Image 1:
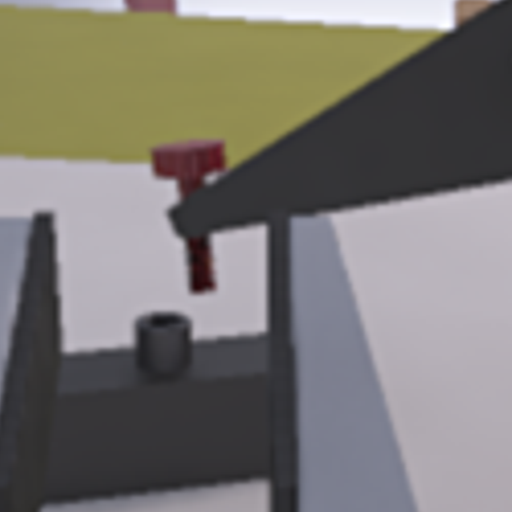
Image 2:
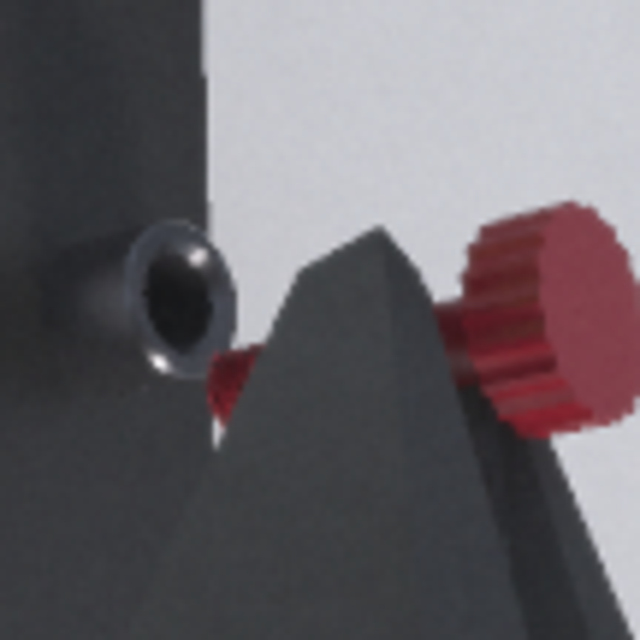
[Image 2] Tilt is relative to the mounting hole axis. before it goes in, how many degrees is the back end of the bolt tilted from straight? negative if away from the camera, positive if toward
-7.9°

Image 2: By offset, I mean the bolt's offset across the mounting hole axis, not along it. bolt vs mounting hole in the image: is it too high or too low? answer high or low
low

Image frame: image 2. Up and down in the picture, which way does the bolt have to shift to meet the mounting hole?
Up

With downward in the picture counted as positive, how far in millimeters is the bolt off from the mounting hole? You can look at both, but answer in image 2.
+7 mm

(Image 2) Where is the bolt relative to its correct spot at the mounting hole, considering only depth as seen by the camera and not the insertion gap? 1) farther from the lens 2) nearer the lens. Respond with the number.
2
